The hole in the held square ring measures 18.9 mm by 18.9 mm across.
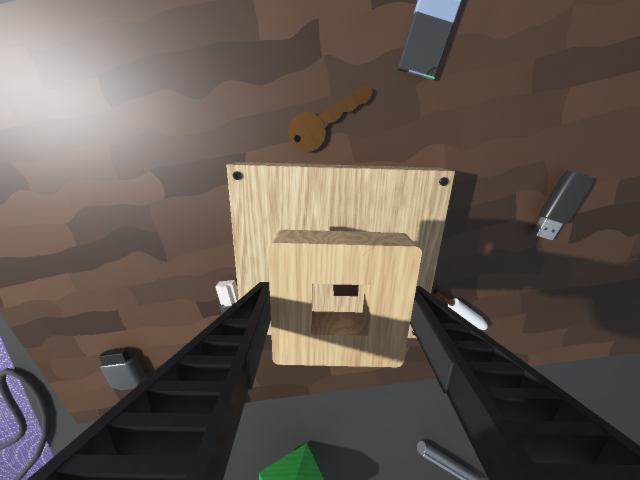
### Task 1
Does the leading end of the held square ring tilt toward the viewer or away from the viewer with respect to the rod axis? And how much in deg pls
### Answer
0 degrees
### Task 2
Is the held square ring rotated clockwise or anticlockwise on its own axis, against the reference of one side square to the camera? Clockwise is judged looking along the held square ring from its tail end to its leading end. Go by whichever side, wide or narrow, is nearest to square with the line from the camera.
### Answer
clockwise
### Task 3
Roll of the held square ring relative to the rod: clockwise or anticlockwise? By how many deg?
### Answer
0 degrees
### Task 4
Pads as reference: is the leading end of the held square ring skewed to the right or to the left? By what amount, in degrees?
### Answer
0 degrees
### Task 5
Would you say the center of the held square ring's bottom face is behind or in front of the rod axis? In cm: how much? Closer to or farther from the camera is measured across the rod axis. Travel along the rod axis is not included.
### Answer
in front, 0.1 cm
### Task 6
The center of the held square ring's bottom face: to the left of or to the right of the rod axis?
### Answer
left
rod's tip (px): (346,285)
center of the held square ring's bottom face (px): (338,289)
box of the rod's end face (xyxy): [333, 274, 359, 296]
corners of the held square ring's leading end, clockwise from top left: (274,229), (408,232), (392,341), (278,338)
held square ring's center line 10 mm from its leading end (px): (340,305)
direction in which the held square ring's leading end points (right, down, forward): [0.00, -0.34, 0.94]
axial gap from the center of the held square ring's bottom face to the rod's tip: 0.3 cm
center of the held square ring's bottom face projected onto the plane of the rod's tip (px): (338,285)
